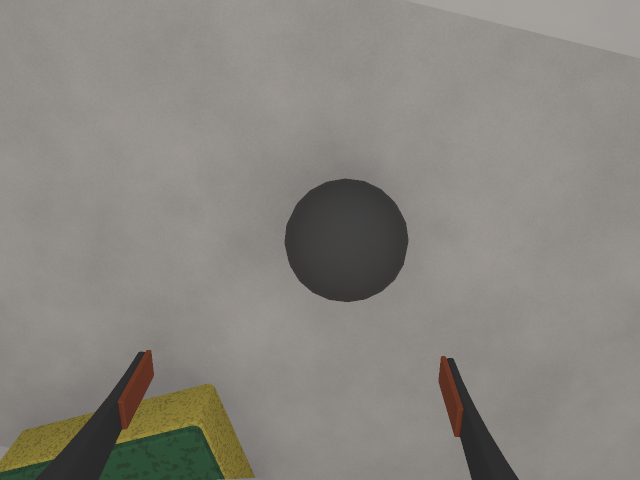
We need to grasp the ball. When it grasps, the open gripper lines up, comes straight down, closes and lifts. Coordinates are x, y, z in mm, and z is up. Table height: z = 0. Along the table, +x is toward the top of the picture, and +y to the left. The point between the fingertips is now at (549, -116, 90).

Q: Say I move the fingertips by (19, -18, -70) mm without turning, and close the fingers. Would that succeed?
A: Yes.

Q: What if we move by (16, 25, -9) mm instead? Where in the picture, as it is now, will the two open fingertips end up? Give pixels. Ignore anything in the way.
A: (80, 304) and (361, 309)

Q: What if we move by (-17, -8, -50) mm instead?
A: (212, 328) and (434, 333)

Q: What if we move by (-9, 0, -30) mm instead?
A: (178, 338) and (423, 343)
